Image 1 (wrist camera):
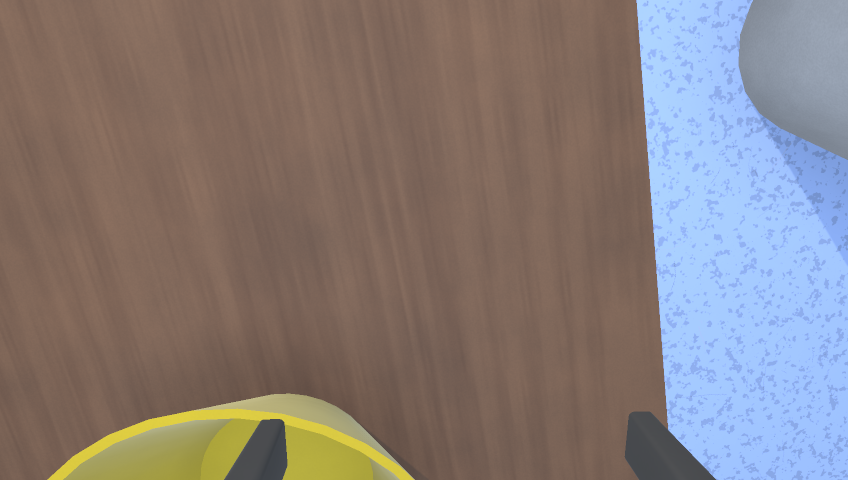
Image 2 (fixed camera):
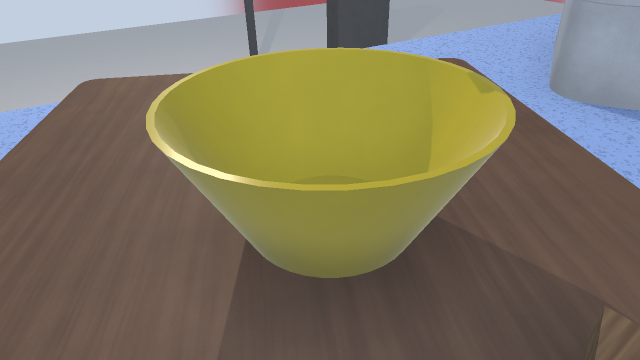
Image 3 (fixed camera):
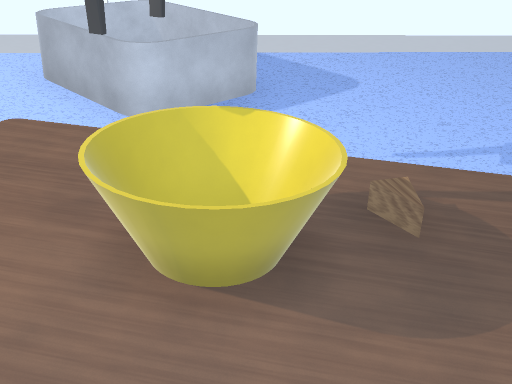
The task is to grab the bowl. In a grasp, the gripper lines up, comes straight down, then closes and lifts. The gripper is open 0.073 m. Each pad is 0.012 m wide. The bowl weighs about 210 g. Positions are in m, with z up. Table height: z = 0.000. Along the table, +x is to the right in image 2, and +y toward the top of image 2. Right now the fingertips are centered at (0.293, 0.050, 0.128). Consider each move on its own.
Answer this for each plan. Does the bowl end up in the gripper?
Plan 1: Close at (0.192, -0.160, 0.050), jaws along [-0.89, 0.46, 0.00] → No.
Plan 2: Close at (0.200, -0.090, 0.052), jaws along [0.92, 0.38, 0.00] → No.
